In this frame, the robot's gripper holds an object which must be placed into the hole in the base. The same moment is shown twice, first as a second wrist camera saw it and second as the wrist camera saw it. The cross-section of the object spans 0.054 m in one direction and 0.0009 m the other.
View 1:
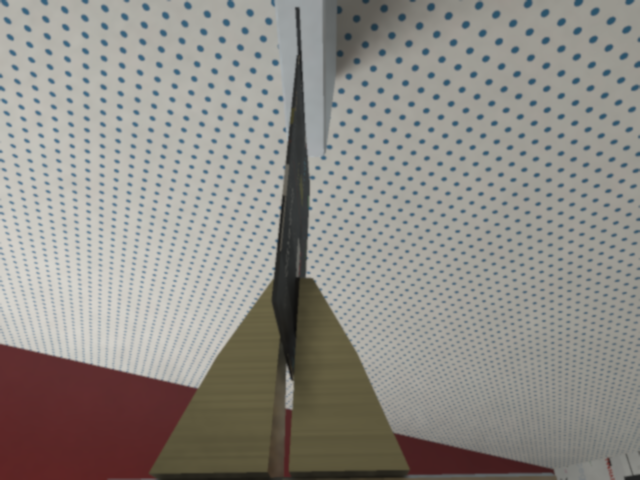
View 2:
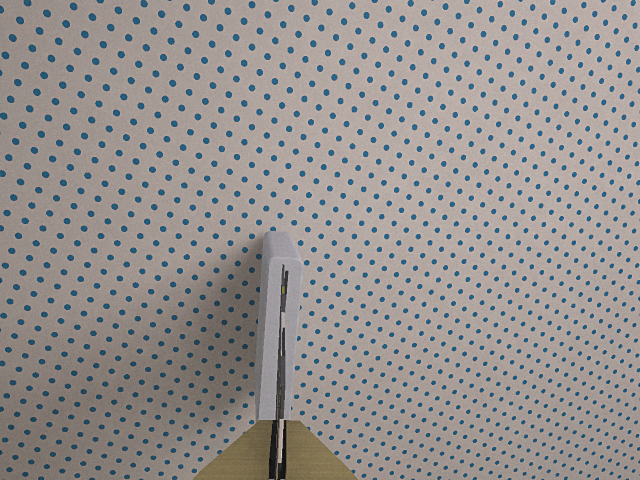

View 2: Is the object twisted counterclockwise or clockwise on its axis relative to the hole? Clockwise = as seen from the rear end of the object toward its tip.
Counterclockwise

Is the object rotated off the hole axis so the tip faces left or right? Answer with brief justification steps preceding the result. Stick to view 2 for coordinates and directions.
Tip at (280, 327)
50 mm back along its center line: (279, 399)
If it were straight, that would be at (291, 399)
The difference has a component of 12.7 px left
At about 3.46 px/mm, that's 12.7 / 3.46 = 3.7 mm
Its rear end leans asin(3.7 / 50) = 4° that way, so its tip points right
Answer: Right

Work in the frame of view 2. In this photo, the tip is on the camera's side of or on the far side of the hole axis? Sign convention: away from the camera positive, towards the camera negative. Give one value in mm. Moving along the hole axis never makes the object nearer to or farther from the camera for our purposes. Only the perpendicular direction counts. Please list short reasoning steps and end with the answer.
View 2: tip at (280, 327), hole at (282, 328)
View 1: tip at (304, 128), hole at (301, 86)
Let g be the gap along the axis, d the offset away from view 2's camera, and s the offset to the right in view 2
s ≈ -0.8 mm
In view 2 it looks -0.6 mm out along the axis: 0.42 g + 0.91 d = -0.6
In view 1 it looks 13.5 mm out along the axis: 0.54 g - 0.76 d + 0.38 s = 13.5
Solving: g = 14.9 mm, d = -7.6 mm
Answer: -7.6
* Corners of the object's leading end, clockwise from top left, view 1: (296, 59), (299, 59), (310, 182), (307, 182)
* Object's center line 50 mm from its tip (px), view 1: (296, 239)
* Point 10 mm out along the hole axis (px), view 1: (298, 102)
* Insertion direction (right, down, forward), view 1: [0.09, -0.77, 0.63]
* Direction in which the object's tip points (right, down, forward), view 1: [0.02, -0.77, 0.64]
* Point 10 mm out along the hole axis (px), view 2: (284, 338)
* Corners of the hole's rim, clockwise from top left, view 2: (285, 272), (288, 272), (279, 381), (276, 381)
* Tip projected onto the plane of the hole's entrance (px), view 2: (278, 313)
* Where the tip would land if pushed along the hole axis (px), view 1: (308, 104)

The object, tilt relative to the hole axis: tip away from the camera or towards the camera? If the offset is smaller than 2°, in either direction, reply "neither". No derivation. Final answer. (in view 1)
neither
